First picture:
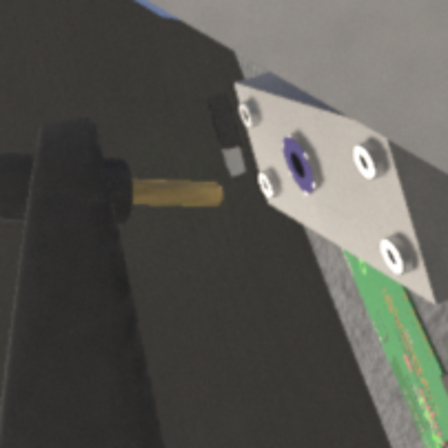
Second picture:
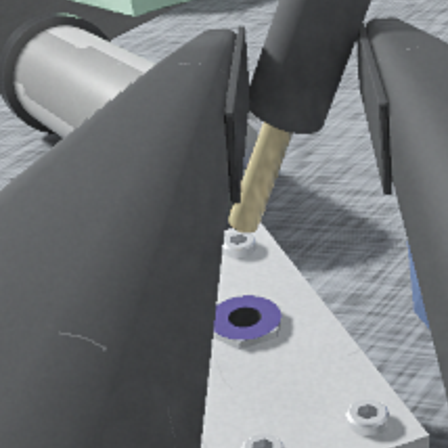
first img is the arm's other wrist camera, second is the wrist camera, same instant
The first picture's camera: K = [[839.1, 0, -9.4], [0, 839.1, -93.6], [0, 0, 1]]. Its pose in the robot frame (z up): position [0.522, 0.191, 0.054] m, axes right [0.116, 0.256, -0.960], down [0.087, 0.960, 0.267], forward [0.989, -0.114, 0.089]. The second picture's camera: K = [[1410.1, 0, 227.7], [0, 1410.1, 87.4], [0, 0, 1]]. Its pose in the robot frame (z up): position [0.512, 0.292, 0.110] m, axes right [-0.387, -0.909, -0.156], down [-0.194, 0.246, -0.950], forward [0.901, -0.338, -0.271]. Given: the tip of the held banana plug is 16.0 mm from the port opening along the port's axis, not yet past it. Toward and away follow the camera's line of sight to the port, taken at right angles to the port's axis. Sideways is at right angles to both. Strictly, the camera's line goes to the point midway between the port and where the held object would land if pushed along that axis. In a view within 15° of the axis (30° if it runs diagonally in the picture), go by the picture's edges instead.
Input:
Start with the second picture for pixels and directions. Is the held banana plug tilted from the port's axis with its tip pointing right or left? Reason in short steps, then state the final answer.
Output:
Tip at (241, 227)
30 mm back along its center line: (314, 28)
If it were straight, that would be at (222, 19)
The difference has a component of 91.4 px right
At about 8.22 px/mm, that's 91.4 / 8.22 = 11.1 mm
Its back end leans asin(11.1 / 30) = 22° that way, so its tip points left
=> Left

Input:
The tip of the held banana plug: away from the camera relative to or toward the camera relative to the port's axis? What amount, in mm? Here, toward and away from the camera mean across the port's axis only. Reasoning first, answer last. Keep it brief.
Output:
The second picture: tip at (241, 227), port at (244, 317)
The first picture: tip at (218, 194), port at (297, 164)
Let g be the gap along the axis, d the offset away from the second picture's camera, and s the offset to the right in the second picture
s ≈ 0.8 mm
In the second picture it looks 11.6 mm out along the axis: 0.81 g + 0.59 d = 11.6
In the first picture it looks 0.7 mm across the axis (down is positive): -0.61 d - 0.79 s = 0.7
Solving: g = 15.9 mm, d = -2.2 mm
=> Toward, 2.2 mm

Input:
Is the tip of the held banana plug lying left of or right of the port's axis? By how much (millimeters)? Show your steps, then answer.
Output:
Tip at (241, 227), port at (244, 317)
Gap along the axis ≈ 16.0 mm
Pushed straight in, it lands at (251, 326)
Its miss has a component of 5.6 px right
Scale that way ≈ 7.3 px/mm
Offset = 5.6 / 7.3 = 0.8 mm
=> Right, 0.8 mm
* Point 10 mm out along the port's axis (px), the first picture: (245, 181)
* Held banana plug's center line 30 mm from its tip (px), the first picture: (52, 188)
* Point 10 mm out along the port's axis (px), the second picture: (238, 256)
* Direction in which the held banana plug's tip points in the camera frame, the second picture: [-0.29, 0.85, 0.43]
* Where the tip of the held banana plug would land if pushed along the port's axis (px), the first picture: (303, 167)

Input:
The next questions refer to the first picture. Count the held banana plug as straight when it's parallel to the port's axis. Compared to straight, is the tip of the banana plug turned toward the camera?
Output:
No

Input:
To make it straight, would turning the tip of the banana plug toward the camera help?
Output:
Yes

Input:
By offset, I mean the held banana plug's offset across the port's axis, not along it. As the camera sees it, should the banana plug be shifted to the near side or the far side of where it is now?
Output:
the far side

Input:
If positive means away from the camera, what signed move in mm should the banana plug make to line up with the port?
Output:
+2.2 mm
